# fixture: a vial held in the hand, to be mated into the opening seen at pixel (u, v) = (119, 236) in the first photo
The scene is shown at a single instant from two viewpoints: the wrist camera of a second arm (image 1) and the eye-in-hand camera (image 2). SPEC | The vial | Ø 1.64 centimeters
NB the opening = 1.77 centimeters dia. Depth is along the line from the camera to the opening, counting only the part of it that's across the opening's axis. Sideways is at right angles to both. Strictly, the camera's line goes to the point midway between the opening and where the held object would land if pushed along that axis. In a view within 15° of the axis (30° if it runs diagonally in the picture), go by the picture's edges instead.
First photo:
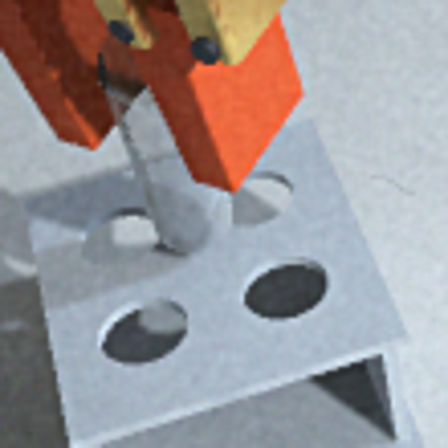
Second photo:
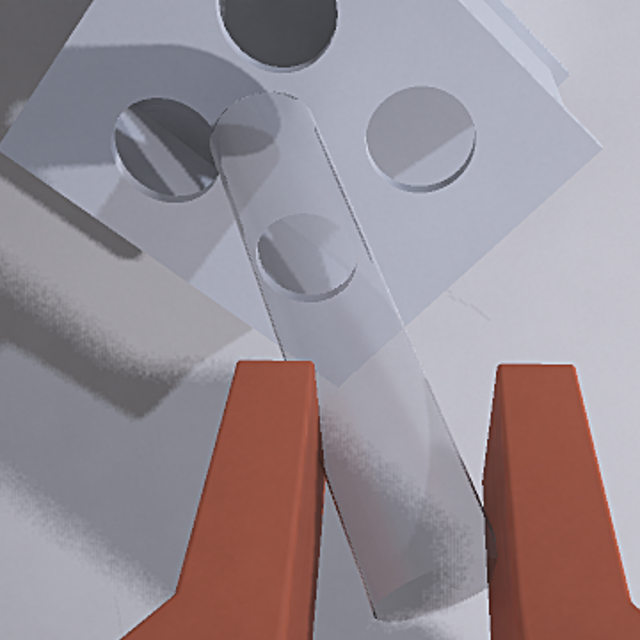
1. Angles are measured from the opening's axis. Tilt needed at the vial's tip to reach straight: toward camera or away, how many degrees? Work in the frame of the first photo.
Toward, 28°
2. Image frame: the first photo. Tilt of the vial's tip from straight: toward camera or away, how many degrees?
Away, 28°
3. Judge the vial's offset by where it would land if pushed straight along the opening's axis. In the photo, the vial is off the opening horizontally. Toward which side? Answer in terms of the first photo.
The right side
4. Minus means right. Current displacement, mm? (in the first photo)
-15.6 mm
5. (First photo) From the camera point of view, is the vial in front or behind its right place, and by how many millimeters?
In front, 8.2 mm
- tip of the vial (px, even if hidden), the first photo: [193, 217]
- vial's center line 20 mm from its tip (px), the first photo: [183, 183]
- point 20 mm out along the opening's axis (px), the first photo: [98, 166]
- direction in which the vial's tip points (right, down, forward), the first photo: [-0.05, 0.41, 0.91]
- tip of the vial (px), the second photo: [261, 132]
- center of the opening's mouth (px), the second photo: [166, 152]
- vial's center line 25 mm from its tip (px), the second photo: [309, 254]
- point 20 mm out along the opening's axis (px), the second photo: [140, 209]
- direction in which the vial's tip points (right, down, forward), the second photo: [-0.33, -0.83, 0.45]
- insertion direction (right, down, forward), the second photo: [0.00, -0.65, 0.76]
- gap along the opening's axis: 6.5 mm
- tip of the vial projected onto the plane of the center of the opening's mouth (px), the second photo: [266, 116]
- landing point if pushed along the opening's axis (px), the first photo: [199, 240]
